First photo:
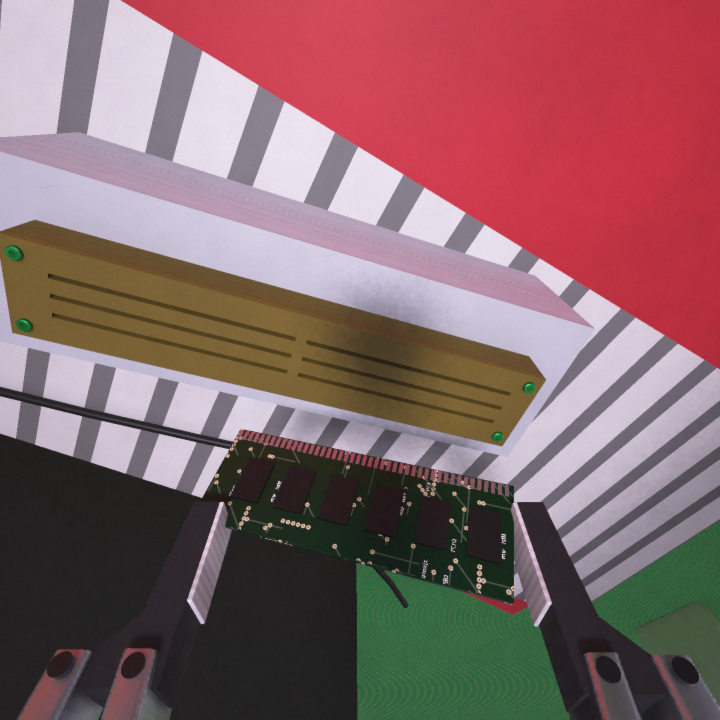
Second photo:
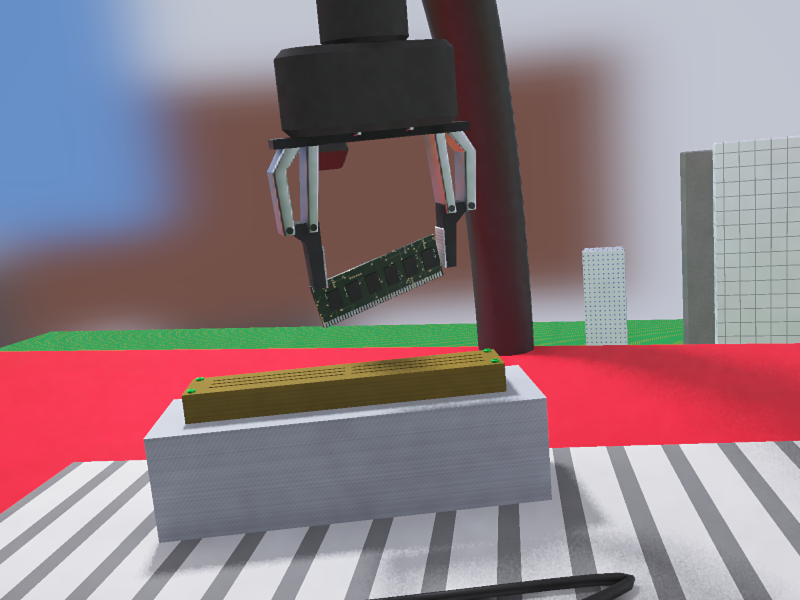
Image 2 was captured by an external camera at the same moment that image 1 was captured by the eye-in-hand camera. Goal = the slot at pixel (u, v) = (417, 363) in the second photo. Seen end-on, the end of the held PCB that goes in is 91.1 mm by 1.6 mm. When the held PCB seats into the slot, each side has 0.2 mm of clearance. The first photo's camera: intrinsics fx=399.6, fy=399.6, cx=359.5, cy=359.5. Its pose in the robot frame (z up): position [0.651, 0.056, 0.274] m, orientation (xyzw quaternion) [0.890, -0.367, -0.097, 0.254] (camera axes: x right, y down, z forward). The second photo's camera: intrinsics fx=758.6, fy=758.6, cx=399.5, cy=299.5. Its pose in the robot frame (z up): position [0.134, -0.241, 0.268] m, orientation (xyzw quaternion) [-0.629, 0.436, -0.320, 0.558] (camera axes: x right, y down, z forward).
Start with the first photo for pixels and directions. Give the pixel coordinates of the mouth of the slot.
(406, 384)
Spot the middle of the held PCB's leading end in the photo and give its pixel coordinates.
(367, 456)
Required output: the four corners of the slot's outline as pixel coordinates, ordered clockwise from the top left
(307, 357), (498, 405), (496, 409), (306, 361)
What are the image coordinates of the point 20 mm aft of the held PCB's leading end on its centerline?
(350, 514)
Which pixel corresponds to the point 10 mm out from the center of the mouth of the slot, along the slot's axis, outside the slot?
(409, 398)
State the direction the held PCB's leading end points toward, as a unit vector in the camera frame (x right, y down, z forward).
[0.26, -0.70, 0.67]
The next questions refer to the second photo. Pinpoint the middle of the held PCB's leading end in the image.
(385, 301)
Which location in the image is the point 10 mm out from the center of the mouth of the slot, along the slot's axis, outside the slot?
(416, 349)
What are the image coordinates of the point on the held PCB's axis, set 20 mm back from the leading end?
(377, 275)
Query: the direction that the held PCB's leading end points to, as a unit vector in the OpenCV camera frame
[0.24, 0.84, 0.48]
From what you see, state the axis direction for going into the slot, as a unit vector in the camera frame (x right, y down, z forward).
[0.08, 0.98, 0.17]
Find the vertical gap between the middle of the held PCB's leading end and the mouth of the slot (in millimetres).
46.1
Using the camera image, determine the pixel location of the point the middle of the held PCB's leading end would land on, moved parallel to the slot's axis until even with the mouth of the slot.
(390, 366)
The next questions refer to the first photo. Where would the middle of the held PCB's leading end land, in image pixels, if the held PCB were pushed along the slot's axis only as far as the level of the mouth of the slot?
(364, 377)
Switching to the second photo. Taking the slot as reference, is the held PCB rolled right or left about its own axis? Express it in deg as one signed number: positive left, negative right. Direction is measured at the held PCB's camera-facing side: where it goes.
-18
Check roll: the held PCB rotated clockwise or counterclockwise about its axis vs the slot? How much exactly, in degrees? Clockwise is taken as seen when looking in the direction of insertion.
18 deg counterclockwise
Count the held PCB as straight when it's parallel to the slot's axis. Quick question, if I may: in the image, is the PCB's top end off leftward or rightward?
It is off 10° leftward.
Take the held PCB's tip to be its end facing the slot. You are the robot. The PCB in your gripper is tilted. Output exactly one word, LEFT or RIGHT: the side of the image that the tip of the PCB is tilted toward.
RIGHT
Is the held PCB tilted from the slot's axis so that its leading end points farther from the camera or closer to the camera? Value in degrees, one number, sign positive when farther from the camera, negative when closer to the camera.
19
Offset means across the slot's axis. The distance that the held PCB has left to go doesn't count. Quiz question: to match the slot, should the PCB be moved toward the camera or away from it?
Away from it
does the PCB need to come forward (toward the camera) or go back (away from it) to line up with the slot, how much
back, 2.3 mm
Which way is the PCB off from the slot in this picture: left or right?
left
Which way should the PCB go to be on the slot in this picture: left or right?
right
